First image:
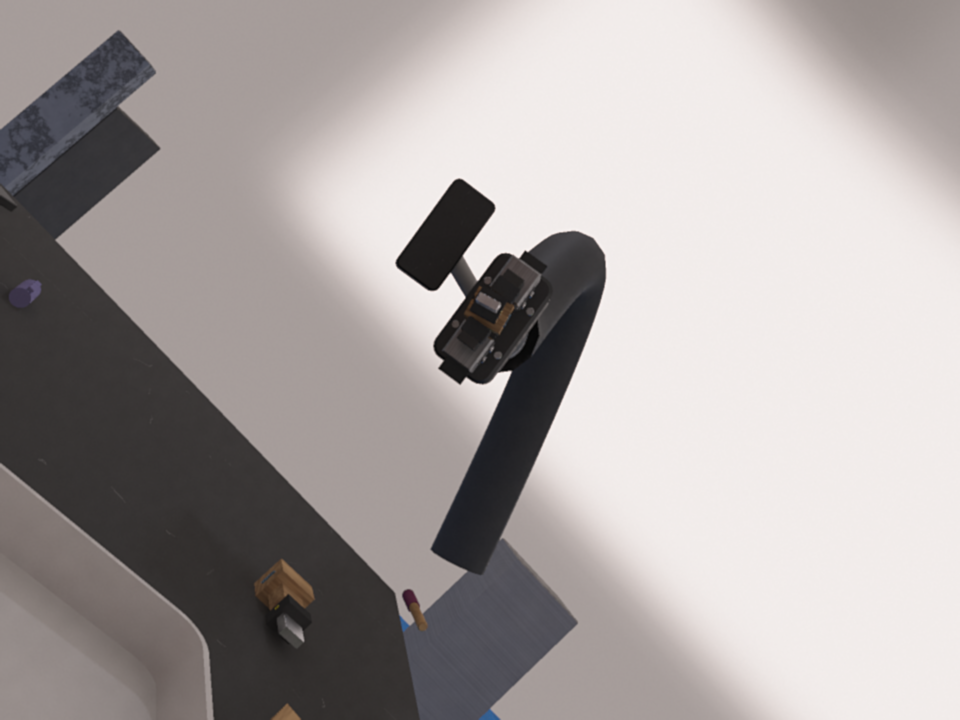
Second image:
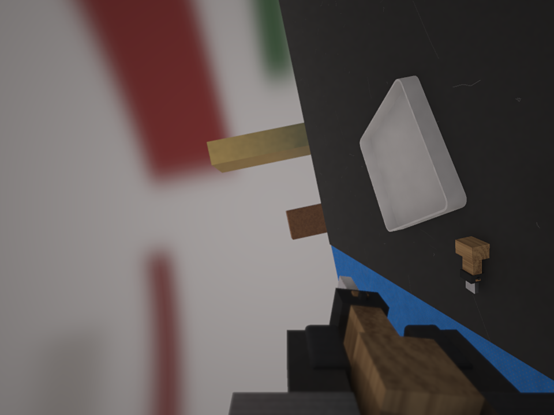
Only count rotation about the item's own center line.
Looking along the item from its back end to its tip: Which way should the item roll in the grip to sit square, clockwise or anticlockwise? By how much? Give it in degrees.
anticlockwise, 7°

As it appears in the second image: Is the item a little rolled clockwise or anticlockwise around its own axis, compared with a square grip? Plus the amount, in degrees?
clockwise, 7°

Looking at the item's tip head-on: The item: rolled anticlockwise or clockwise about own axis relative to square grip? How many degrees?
anticlockwise, 7°

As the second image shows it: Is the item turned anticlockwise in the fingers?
no
